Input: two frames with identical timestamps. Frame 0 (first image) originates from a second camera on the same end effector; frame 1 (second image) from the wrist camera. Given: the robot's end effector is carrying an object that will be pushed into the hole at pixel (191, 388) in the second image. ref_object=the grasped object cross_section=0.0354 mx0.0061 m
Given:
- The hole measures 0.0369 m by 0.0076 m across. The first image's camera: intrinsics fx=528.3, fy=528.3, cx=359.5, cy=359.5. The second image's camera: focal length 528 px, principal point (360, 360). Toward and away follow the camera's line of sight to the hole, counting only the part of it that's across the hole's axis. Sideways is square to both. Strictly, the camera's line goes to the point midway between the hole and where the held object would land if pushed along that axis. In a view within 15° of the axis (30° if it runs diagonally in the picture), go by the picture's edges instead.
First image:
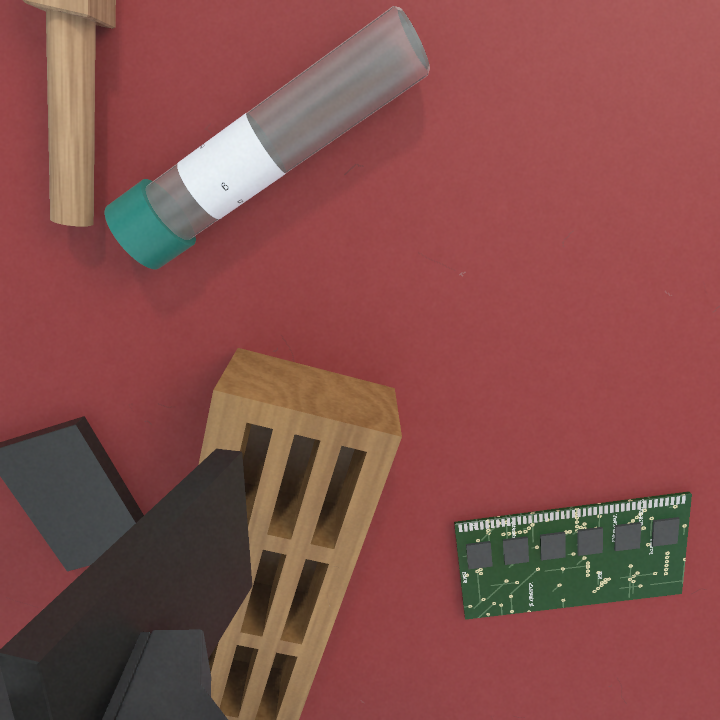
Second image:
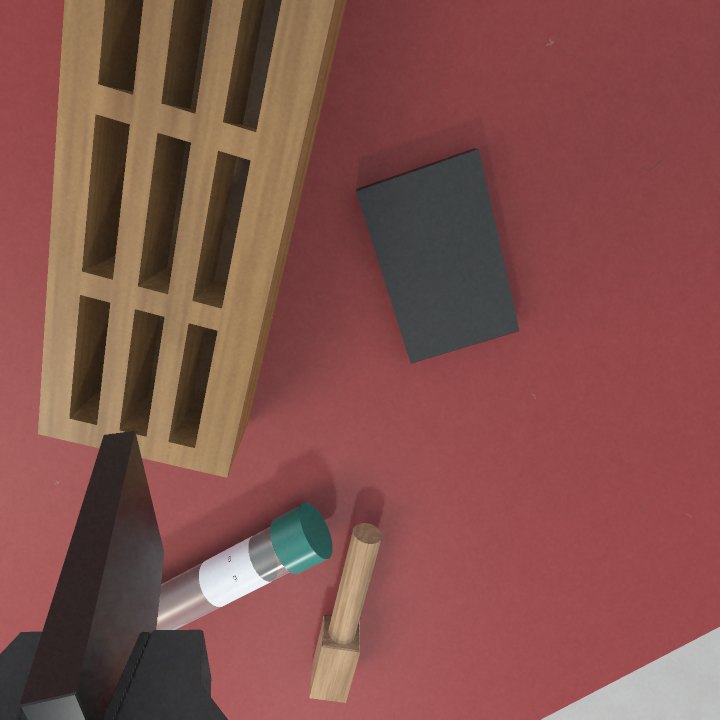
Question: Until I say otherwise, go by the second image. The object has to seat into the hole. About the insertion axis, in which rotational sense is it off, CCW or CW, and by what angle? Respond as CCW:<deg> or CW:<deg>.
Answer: CCW:17
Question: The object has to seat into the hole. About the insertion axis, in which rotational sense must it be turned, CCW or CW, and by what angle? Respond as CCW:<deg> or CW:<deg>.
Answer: CW:17
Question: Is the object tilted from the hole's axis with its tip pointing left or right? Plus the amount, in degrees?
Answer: left, 14°
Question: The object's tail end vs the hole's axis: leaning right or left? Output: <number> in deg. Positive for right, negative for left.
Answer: 14
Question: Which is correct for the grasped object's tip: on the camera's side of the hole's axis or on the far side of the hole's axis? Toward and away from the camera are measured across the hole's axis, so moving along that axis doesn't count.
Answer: far side
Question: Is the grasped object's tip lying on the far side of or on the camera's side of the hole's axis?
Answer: far side
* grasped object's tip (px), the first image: (235, 519)
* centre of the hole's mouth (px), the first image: (246, 478)
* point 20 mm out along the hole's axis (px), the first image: (231, 524)
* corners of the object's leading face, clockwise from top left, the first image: (216, 448), (242, 451), (252, 585), (229, 581)
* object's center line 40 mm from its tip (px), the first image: (121, 664)
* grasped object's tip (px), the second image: (136, 497)
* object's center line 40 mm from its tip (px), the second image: (105, 666)
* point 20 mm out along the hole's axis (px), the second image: (167, 425)
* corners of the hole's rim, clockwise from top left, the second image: (188, 323), (217, 330), (195, 448), (168, 441)
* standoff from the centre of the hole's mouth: 3.21 cm
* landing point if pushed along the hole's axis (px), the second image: (180, 426)
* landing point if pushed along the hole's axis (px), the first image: (259, 444)
